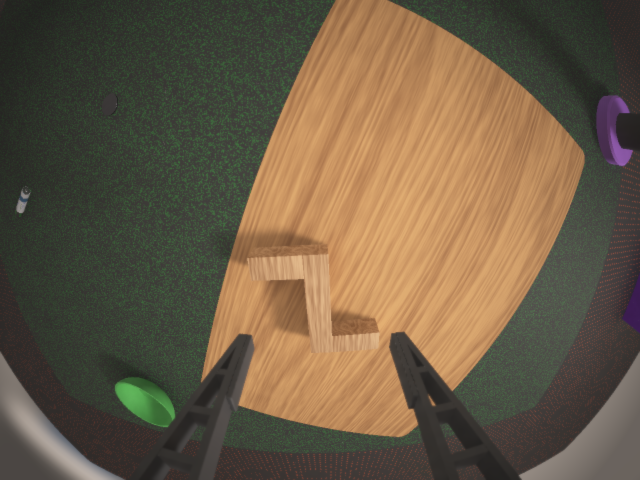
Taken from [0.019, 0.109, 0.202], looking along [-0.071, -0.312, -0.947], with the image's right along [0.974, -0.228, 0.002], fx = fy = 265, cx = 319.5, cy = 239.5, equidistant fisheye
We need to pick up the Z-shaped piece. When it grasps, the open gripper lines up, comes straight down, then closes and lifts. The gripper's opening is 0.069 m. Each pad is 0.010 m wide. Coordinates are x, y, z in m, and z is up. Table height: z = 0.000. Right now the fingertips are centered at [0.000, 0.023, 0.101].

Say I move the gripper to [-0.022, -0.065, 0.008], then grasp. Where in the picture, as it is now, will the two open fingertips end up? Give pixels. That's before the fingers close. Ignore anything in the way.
[284, 350] and [354, 349]

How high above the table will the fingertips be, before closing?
0.008 m

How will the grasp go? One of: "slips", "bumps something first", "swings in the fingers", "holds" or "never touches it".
never touches it

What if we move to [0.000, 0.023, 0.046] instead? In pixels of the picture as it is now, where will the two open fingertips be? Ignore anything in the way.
[270, 289] and [371, 288]

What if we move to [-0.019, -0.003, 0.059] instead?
[253, 334] and [353, 335]

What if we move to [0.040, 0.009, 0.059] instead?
[332, 306] and [433, 301]
